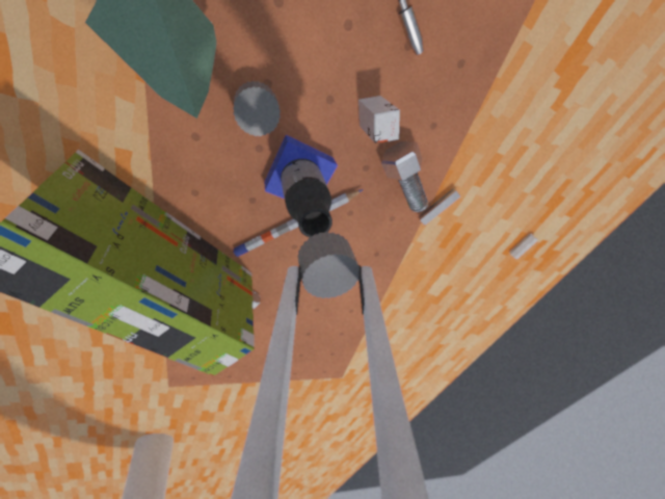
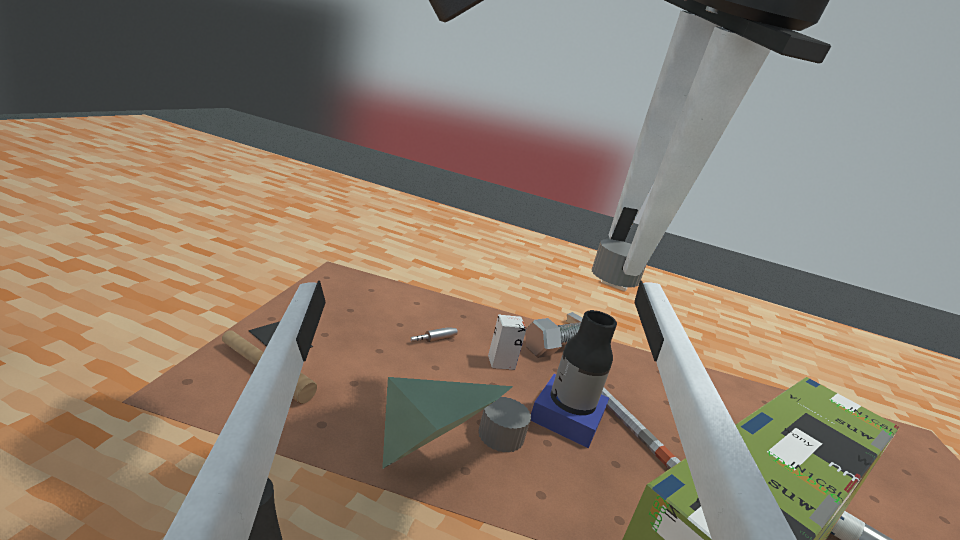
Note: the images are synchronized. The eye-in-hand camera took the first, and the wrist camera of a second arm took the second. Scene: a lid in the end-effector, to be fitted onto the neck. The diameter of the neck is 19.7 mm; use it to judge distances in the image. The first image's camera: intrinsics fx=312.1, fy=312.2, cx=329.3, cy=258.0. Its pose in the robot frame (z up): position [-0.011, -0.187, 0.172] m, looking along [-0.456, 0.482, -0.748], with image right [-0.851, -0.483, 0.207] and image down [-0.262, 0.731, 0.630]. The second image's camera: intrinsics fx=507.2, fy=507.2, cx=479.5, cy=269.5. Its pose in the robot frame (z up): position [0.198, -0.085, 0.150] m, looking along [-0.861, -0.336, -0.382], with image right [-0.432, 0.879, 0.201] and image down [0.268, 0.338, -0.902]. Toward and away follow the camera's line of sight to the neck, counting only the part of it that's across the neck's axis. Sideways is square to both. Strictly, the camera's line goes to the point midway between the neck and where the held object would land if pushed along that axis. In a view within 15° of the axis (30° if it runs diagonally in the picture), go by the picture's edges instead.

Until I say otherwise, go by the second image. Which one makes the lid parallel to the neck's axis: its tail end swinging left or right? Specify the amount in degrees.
0°

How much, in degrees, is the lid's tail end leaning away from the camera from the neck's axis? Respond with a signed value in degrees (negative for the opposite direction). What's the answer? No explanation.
0
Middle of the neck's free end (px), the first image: (315, 224)
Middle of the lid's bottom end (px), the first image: (324, 254)
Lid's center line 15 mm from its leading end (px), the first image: (330, 274)
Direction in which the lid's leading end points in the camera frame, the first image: [-0.21, -0.63, 0.75]
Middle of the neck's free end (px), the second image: (600, 318)
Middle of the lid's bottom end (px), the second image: (615, 276)
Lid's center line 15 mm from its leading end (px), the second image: (623, 252)
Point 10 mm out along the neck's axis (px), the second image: (605, 303)
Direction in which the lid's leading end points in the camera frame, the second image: [-0.20, 0.90, 0.38]
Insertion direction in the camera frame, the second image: [-0.20, 0.90, 0.38]
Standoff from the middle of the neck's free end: 27.2 mm
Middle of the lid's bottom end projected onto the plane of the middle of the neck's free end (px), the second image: (601, 318)
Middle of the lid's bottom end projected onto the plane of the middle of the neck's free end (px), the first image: (315, 224)

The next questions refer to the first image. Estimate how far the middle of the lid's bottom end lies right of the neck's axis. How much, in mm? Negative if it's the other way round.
-0.4
